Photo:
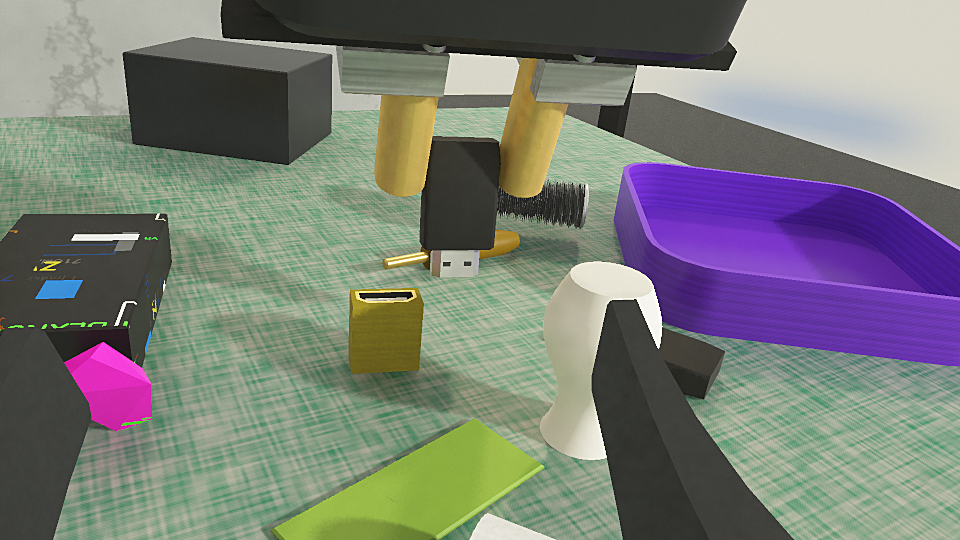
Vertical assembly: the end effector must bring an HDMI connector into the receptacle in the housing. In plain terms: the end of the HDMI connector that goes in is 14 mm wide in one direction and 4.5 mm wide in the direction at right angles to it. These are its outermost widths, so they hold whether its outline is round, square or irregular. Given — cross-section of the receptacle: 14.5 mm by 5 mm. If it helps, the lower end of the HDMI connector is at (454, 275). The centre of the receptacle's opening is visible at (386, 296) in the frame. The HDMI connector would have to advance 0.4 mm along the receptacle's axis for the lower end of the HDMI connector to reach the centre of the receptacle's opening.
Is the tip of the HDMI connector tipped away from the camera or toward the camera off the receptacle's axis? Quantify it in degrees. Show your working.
If it were straight, the HDMI connector would be seen about 64° from end-on
It's seen about 70° from end-on
Its rear end leans 70 - 64 = 6° away from the camera, so its tip points toward the camera
So: Toward, 6°
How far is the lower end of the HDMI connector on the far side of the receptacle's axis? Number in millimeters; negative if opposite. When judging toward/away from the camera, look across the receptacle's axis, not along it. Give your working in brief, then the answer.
Tip at (454, 275), receptacle at (386, 296)
Gap along the axis ≈ 0.4 mm
Pushed straight in, it lands at (454, 276)
Its miss has a component of 24.8 px away from the camera
Scale that way ≈ 1.59 px/mm
Offset = 24.8 / 1.59 = 15.6 mm
So: 15.6
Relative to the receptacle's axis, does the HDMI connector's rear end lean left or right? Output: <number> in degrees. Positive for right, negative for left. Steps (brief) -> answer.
Tip at (454, 275)
30 mm back along its center line: (460, 174)
If it were straight, that would be at (463, 177)
The difference has a component of 2.5 px left
At about 3.6 px/mm, that's 2.5 / 3.6 = 0.7 mm
Its rear end leans asin(0.7 / 30) = 1° that way, so its tip points right
So: -1
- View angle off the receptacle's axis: 62°
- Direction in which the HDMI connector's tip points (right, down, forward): [-0.07, 0.94, 0.33]
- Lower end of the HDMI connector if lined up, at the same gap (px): (386, 295)
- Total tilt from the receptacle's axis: 6°
